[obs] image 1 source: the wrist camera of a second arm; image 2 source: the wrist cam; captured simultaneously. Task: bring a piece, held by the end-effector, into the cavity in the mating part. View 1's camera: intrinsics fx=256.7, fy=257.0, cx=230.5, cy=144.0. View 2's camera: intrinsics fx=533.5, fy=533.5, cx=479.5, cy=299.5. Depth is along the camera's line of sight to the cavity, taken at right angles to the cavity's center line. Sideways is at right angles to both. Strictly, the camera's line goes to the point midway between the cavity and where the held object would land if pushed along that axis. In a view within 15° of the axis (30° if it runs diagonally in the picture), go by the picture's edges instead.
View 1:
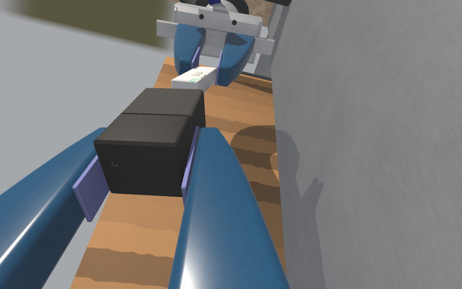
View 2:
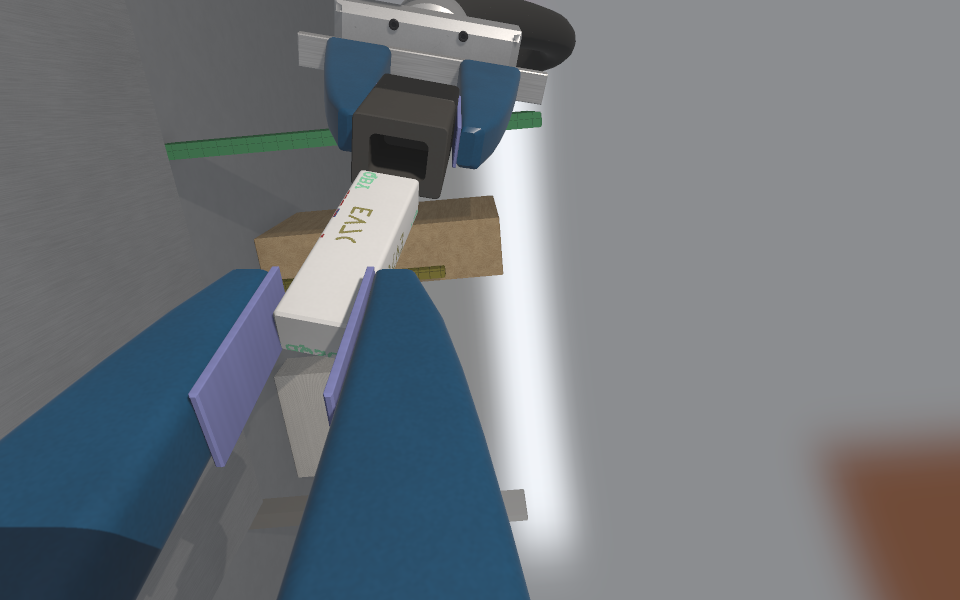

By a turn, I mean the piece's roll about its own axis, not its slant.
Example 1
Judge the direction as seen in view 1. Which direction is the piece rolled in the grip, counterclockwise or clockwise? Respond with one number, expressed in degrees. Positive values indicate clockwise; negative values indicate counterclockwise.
-6
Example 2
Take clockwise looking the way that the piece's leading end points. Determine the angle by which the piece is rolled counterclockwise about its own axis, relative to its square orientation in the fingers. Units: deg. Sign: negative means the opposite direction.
-6
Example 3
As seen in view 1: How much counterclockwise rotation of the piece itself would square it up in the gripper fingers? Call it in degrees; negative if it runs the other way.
-6
